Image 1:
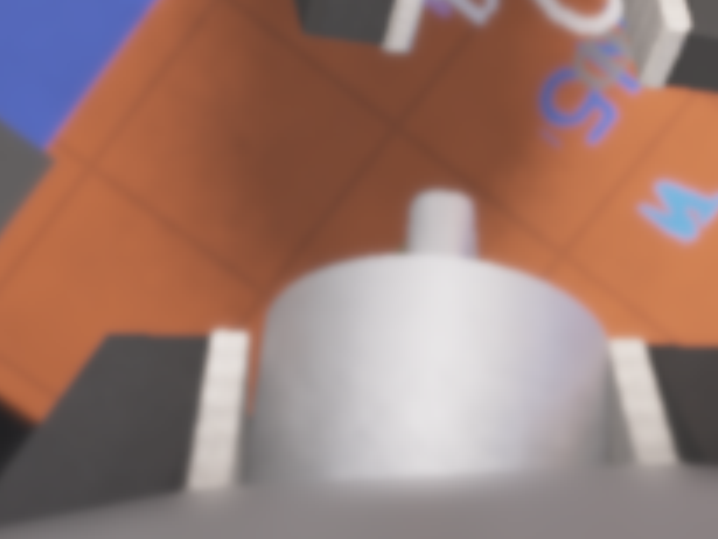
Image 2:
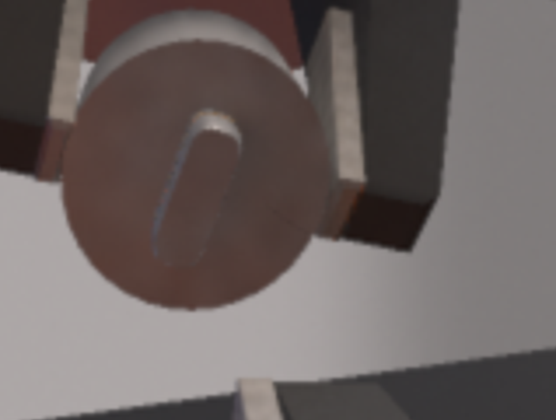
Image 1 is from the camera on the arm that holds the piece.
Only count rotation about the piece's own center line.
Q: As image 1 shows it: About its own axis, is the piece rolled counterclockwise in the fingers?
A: Yes
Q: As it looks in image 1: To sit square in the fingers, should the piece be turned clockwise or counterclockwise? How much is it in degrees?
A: Clockwise, 7°
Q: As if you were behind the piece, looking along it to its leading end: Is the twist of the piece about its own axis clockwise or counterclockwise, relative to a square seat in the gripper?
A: Counterclockwise
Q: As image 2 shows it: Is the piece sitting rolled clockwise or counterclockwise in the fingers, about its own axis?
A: Clockwise
